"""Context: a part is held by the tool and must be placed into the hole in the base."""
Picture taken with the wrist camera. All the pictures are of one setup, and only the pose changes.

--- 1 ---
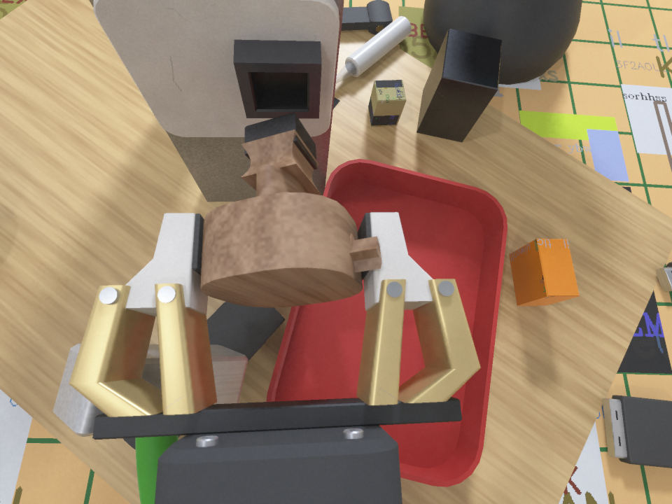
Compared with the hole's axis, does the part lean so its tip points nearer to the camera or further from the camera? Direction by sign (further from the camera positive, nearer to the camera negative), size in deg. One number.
1.9

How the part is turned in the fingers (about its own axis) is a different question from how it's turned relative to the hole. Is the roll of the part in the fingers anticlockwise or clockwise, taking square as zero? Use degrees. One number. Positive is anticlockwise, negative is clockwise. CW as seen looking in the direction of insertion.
22.2

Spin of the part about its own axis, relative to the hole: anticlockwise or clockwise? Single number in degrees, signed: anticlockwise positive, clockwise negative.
22.1

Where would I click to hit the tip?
(281, 134)

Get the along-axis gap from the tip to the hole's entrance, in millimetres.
16.0 mm

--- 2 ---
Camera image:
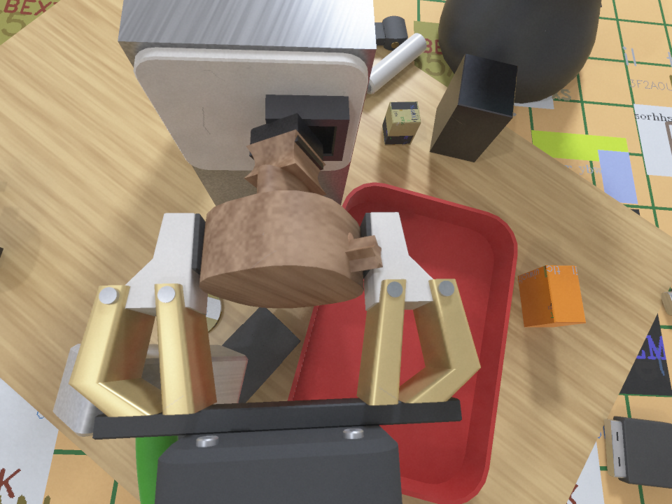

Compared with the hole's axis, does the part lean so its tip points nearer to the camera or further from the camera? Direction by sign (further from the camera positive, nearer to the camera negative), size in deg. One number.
5.0

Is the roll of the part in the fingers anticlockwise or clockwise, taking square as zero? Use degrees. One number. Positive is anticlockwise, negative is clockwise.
28.2

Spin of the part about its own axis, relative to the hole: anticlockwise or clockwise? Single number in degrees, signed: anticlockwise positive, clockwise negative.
28.3

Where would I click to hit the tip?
(288, 135)

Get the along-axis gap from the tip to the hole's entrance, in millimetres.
1.4 mm

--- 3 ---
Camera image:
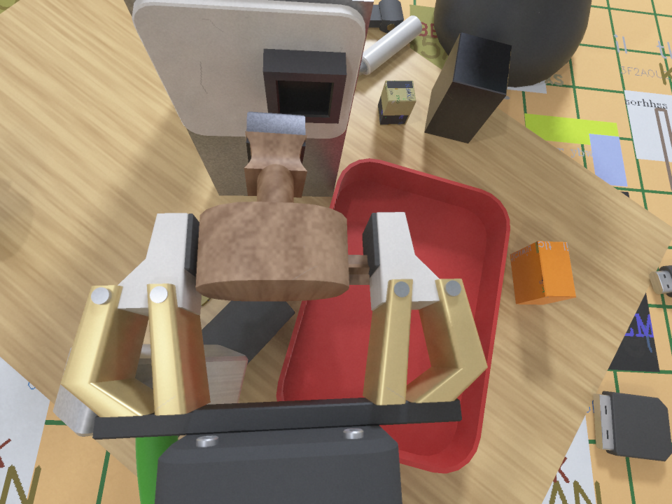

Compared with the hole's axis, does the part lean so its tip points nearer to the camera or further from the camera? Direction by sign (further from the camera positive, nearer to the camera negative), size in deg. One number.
-1.6

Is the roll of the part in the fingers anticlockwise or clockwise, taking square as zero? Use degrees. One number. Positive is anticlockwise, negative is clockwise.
-5.4

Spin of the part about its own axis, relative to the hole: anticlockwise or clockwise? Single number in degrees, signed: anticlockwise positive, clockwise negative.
-4.3

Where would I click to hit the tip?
(276, 128)

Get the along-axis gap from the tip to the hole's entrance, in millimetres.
17.2 mm

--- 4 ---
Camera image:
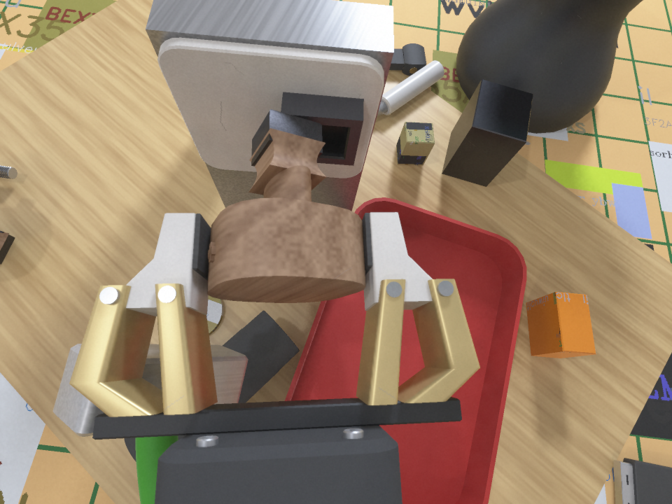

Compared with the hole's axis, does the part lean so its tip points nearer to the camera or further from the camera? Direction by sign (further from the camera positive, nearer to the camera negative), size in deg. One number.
-3.7

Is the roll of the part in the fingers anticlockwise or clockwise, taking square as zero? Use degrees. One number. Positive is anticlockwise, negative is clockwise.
-24.8

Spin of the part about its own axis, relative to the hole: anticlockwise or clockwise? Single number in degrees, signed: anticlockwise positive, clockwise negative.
-24.8

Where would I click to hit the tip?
(286, 130)

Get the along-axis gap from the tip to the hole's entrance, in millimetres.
3.5 mm

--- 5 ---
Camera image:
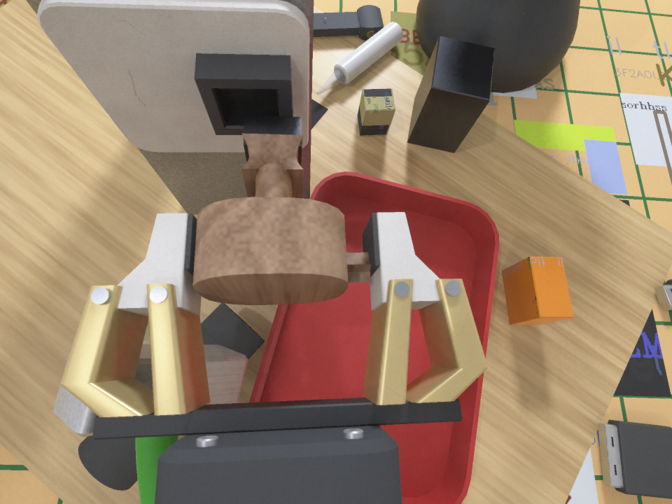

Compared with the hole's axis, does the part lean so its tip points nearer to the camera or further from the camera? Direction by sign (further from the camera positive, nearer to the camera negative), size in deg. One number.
0.0

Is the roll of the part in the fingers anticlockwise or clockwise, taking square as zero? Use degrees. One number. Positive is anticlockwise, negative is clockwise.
-2.5

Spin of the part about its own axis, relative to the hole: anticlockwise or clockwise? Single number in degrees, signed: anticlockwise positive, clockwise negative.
-2.5

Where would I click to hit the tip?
(274, 132)

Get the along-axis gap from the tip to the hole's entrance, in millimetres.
4.2 mm
